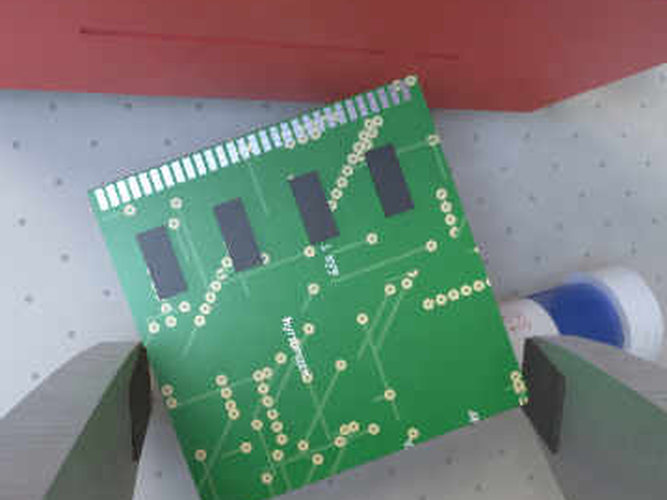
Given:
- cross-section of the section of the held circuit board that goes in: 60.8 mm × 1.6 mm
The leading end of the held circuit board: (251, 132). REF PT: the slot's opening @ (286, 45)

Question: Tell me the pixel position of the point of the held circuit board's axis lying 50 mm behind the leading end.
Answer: (348, 400)
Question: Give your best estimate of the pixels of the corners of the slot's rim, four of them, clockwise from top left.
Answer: (83, 28), (463, 55), (455, 60), (80, 33)
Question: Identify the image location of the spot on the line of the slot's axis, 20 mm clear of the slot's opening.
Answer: (292, 176)
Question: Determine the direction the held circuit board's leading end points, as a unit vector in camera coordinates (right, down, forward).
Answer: [-0.34, -0.94, -0.03]
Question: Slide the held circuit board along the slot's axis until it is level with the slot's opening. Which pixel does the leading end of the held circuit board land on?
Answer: (249, 80)
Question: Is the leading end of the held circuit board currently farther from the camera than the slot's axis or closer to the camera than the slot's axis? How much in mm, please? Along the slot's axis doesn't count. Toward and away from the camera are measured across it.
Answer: farther, 19 mm
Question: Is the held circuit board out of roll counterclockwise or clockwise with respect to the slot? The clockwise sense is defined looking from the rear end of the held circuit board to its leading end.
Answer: counterclockwise
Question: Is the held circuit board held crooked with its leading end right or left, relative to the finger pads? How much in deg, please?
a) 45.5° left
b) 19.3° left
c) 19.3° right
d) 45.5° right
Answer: b
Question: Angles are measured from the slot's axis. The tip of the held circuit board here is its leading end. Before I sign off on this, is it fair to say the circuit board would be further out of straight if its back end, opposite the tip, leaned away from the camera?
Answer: Yes
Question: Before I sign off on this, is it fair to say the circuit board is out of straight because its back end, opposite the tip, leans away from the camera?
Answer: Yes
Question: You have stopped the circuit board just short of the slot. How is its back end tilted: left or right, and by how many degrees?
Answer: Right, 17.3°
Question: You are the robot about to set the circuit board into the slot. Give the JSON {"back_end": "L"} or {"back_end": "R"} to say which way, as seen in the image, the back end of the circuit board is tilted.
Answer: {"back_end": "R"}
